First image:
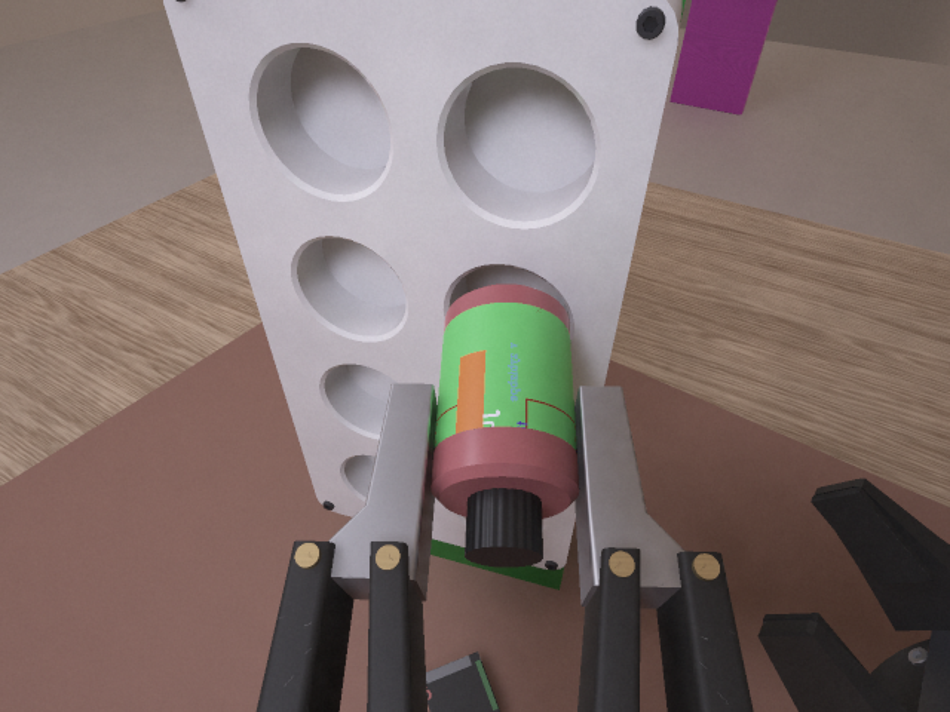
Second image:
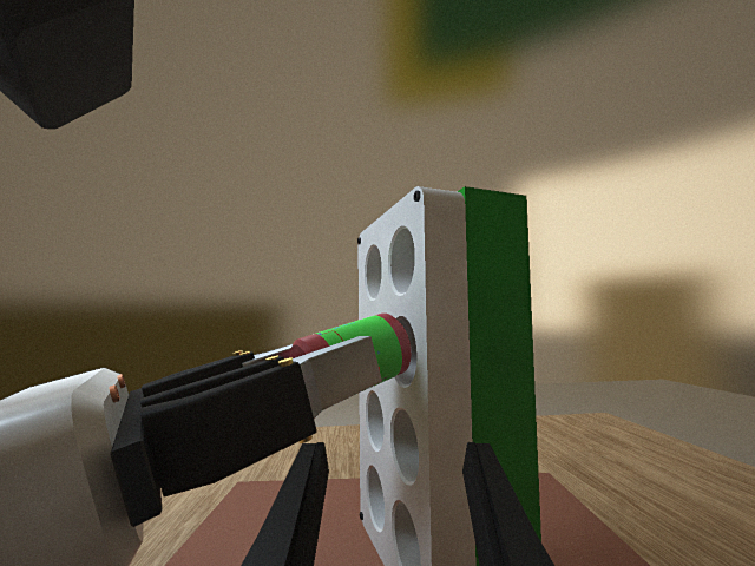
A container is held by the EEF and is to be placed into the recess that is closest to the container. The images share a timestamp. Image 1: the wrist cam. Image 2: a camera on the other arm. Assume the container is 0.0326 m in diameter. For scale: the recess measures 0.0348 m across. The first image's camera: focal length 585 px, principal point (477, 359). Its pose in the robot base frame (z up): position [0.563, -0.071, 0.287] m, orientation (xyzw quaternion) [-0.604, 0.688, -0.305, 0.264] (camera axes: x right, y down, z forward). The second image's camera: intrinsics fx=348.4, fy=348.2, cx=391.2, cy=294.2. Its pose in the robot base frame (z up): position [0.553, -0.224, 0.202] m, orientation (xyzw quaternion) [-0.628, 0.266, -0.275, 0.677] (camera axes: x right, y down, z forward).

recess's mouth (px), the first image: (507, 321)
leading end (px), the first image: (506, 319)
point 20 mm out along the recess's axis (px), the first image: (487, 369)
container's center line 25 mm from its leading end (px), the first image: (505, 401)
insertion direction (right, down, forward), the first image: [0.28, -0.65, 0.71]
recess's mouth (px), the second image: (401, 351)
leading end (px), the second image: (393, 342)
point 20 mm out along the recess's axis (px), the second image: (365, 353)
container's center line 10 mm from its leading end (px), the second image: (377, 348)
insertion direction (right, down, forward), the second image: [0.93, 0.01, 0.36]
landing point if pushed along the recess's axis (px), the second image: (402, 341)
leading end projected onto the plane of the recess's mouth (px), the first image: (511, 308)
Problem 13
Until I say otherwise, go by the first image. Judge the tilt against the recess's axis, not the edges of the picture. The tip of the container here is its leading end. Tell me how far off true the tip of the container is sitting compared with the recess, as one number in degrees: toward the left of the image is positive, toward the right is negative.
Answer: 17°
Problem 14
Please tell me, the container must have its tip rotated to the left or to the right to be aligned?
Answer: To the right.
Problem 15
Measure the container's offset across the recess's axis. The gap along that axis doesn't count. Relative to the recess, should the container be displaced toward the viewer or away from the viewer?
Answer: Away from the viewer
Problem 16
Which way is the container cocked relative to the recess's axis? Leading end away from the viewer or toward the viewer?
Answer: toward
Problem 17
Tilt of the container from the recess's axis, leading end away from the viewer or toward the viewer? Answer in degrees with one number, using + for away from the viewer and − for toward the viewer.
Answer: -11
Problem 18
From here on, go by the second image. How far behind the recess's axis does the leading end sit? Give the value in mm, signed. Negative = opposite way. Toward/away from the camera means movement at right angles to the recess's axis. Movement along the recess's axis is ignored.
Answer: -1
